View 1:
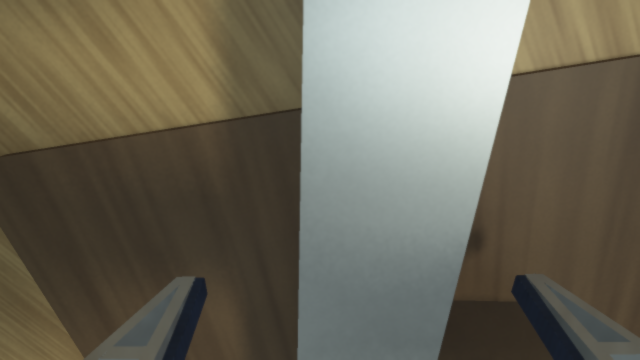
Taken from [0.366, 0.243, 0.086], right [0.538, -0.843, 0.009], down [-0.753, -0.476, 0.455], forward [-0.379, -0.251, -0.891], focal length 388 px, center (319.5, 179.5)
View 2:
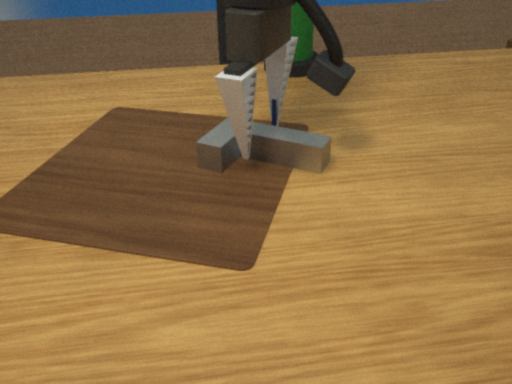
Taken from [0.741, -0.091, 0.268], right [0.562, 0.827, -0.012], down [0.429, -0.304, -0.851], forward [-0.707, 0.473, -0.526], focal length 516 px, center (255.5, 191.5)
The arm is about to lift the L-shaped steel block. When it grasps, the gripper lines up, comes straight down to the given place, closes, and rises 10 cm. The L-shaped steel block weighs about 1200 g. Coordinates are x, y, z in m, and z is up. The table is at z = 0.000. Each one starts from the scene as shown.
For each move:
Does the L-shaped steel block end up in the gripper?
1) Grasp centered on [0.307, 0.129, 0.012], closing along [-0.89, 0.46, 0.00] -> No
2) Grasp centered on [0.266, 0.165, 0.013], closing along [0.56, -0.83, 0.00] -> No
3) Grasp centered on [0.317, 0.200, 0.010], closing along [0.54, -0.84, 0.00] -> Yes
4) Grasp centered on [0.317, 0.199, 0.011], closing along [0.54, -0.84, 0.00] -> Yes
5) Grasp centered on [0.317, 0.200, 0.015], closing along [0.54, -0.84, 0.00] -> Yes
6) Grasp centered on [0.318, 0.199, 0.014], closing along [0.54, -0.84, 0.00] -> Yes
